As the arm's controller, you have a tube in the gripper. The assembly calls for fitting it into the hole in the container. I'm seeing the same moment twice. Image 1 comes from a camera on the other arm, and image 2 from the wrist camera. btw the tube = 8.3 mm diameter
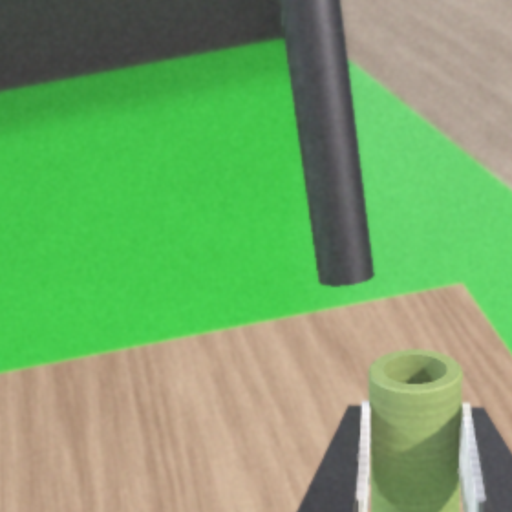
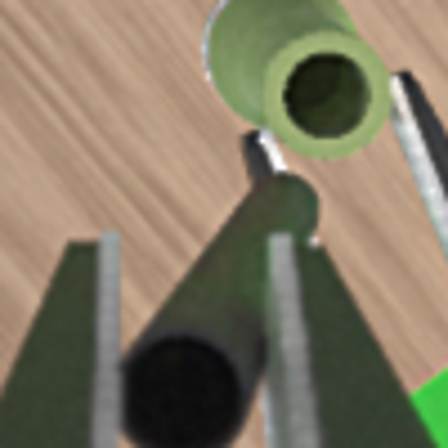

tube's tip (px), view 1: (346, 278)
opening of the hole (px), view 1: (415, 369)
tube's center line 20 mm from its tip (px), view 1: (328, 141)
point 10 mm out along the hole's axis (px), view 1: (415, 311)
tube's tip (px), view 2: (282, 209)
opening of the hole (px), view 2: (327, 95)
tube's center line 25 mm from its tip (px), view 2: (271, 229)
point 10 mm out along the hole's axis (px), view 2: (337, 104)
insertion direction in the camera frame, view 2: [-0.03, -0.12, 0.99]
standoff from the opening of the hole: 18.7 mm
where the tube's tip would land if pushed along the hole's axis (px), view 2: (267, 185)
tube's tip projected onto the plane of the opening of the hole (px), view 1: (350, 390)
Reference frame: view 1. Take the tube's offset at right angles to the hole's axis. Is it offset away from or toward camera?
Toward
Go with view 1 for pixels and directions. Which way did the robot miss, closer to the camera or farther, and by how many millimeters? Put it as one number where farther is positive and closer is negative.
-6.9 mm
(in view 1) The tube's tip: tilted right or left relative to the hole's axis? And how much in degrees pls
6° right
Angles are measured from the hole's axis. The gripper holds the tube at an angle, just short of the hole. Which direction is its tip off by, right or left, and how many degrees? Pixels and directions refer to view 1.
Right, 6 degrees
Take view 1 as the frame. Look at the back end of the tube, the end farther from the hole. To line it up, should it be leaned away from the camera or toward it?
Toward it
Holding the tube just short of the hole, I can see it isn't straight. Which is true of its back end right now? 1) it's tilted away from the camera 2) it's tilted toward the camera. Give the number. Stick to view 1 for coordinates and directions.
1
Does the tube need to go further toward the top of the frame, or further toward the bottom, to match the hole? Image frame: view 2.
Further toward the top
